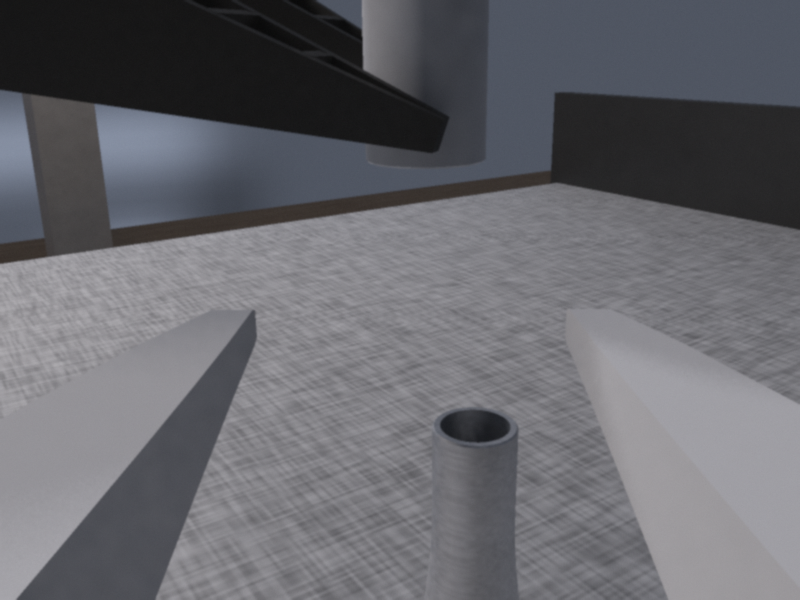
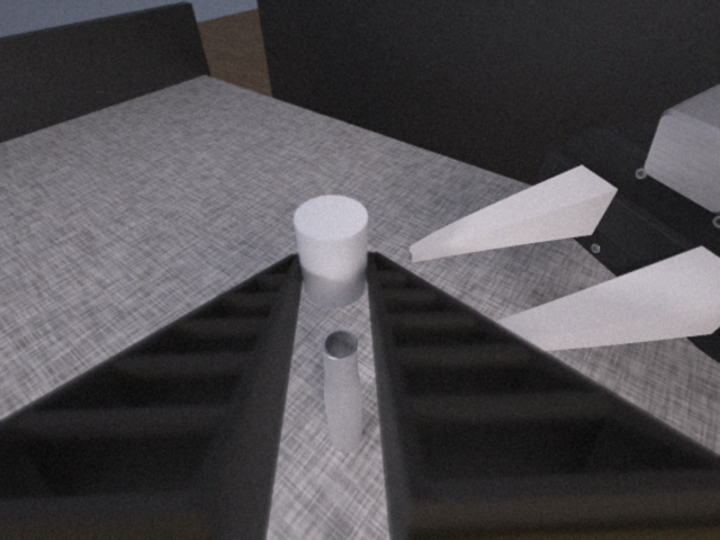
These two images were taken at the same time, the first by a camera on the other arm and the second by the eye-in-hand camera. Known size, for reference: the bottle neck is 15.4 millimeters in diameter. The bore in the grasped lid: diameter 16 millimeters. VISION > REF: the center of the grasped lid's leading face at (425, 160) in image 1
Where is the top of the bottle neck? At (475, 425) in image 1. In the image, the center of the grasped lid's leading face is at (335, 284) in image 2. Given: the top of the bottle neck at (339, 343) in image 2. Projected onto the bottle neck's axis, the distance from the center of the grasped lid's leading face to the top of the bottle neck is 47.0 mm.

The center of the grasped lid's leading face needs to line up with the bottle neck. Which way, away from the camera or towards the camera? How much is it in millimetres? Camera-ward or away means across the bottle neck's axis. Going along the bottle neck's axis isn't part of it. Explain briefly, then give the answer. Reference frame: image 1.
Image 1: leading end at (425, 160), bottle neck at (475, 425)
Image 2: leading end at (335, 284), bottle neck at (339, 343)
Let g be the gap along the axis, d the offset away from image 1's camera, and s the offset to the right in image 1
s ≈ -8.8 mm
In image 1 it looks 42.3 mm out along the axis: 0.89 g + 0.46 d + 0.02 s = 42.3
In image 2 it looks -0.1 mm across the axis (right is positive): -0.98 d - 0.18 s = -0.1
Solving: g = 46.8 mm, d = 1.7 mm
Final answer: 1.7 mm towards

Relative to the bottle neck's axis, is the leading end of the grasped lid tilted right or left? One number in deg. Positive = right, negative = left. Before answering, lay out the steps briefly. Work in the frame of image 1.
Leading end at (425, 160)
20 mm back along its center line: (425, 30)
If it were straight, that would be at (425, 30)
The difference has a component of 0.0 px left
At about 6.47 px/mm, that's 0.0 / 6.47 = 0.0 mm
Its top leans asin(0.0 / 20) = 0° that way
Final answer: 0

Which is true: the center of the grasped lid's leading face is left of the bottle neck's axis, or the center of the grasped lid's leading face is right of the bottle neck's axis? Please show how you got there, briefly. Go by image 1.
Leading end at (425, 160), bottle neck at (475, 425)
Gap along the axis ≈ 47.0 mm
Pushed straight on, it lands at (426, 420)
Its miss has a component of 48.9 px left
Scale that way ≈ 5.57 px/mm
Offset = 48.9 / 5.57 = 8.8 mm
Final answer: left

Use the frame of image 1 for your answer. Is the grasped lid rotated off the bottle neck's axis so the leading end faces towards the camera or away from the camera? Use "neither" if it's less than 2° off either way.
neither
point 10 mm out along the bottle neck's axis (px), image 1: (476, 373)
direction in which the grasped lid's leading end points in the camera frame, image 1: [0.01, 0.95, 0.31]
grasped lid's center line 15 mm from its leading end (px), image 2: (333, 249)
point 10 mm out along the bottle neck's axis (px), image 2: (338, 329)
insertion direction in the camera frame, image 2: [0.00, 0.70, 0.72]
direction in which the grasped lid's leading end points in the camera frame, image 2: [0.00, 0.70, 0.72]
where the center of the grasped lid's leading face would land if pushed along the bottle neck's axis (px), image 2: (340, 361)
